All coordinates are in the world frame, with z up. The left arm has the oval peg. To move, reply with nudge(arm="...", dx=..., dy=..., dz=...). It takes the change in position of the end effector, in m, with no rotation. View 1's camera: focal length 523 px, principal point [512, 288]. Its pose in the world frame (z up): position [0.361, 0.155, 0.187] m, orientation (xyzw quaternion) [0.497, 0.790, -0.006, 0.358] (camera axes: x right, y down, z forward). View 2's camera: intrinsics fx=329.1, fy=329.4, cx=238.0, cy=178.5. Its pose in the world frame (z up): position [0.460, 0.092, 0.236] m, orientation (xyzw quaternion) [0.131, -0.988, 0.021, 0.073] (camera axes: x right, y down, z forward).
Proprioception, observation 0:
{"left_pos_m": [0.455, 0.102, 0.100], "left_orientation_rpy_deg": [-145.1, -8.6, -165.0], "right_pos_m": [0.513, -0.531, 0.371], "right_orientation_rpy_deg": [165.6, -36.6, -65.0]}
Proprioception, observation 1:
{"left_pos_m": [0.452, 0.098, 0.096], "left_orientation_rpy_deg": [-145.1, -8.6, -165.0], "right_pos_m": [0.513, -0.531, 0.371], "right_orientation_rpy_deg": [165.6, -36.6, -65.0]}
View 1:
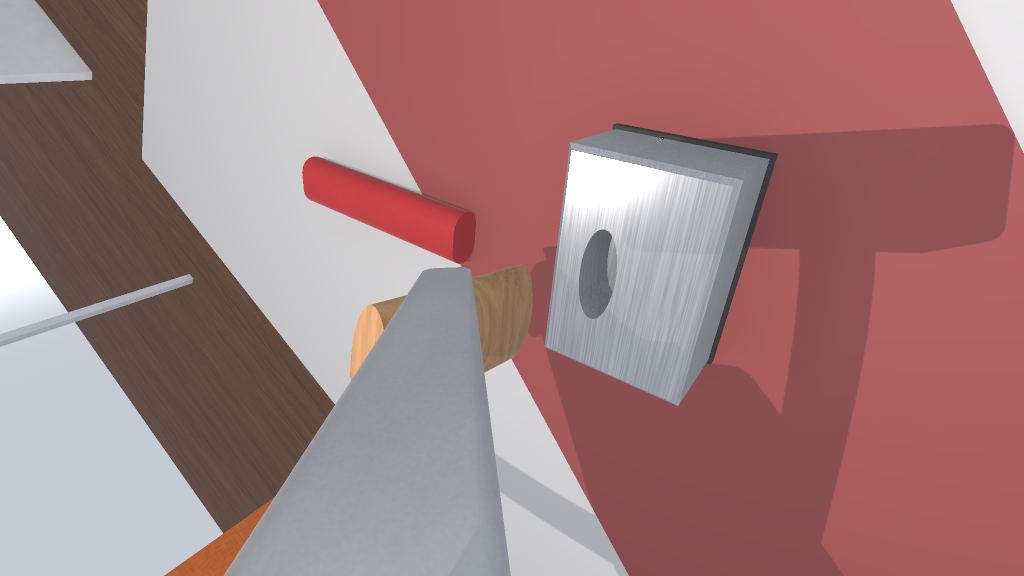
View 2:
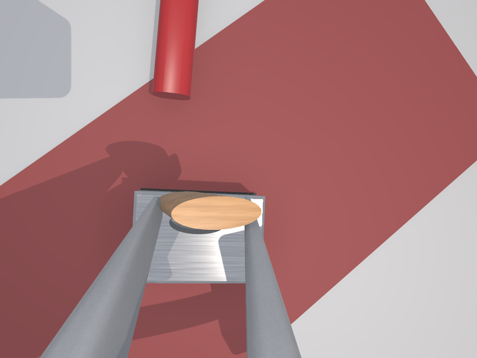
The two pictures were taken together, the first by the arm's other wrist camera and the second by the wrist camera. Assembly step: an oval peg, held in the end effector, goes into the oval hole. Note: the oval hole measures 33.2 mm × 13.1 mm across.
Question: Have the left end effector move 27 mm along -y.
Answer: nudge(arm="left", dx=0.000, dy=-0.027, dz=0.000)

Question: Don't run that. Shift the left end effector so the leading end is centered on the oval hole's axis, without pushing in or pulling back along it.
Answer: nudge(arm="left", dx=-0.010, dy=0.011, dz=0.000)
